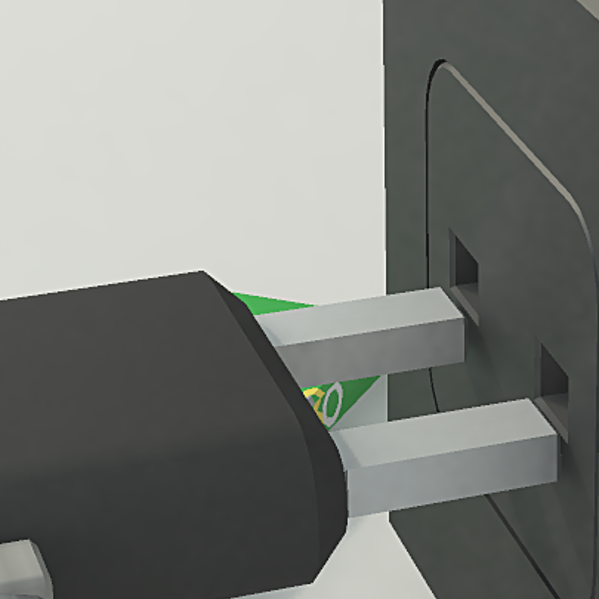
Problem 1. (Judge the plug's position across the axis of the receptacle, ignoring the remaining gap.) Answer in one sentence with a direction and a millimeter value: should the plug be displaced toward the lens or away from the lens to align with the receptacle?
It should be displaced 2 mm toward the lens.
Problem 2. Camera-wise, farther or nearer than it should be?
Farther
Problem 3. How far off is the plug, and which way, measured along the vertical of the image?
4 mm toward the bottom
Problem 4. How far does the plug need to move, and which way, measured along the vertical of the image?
4 mm toward the top
